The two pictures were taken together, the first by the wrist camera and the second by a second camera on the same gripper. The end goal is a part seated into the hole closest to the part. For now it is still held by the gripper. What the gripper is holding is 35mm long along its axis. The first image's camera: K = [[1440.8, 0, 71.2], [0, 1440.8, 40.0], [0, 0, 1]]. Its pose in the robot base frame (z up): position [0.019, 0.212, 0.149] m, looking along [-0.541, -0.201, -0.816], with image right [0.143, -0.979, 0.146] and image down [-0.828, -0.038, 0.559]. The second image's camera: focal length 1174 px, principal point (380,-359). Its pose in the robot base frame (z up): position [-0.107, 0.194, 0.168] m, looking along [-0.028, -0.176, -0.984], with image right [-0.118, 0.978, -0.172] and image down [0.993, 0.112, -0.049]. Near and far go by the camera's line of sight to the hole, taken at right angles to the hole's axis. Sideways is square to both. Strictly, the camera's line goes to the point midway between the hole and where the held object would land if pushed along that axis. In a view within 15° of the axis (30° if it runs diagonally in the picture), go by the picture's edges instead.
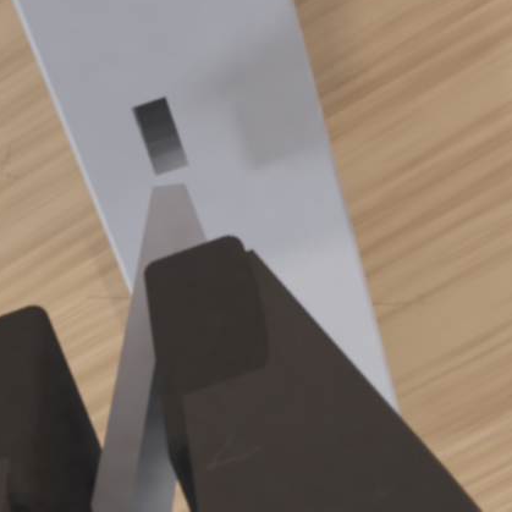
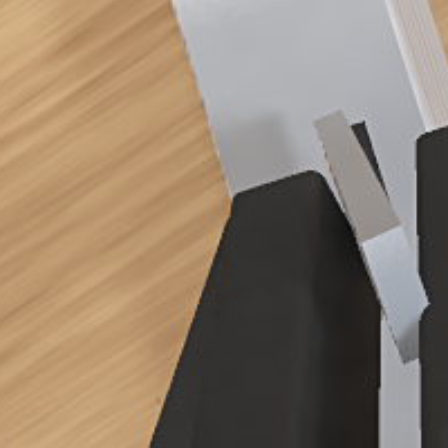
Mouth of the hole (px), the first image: (160,136)
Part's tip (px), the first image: (181,217)
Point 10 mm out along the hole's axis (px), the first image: (183,209)
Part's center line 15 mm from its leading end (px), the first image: (158,354)
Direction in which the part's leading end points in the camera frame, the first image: [0.18, -0.64, 0.75]
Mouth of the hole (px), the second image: (362,166)
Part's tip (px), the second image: (341,156)
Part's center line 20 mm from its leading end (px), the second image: (371,223)
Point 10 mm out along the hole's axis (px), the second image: (342,208)
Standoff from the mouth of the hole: 7 mm
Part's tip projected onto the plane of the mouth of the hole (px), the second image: (355,130)
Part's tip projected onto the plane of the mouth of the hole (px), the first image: (165,167)

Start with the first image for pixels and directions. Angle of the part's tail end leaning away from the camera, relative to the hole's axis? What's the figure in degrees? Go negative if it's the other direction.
1

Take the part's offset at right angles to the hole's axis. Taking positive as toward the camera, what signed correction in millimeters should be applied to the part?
+4 mm

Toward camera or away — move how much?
4 mm toward the camera.

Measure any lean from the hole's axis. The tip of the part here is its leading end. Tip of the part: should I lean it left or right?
Left.

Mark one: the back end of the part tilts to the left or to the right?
left
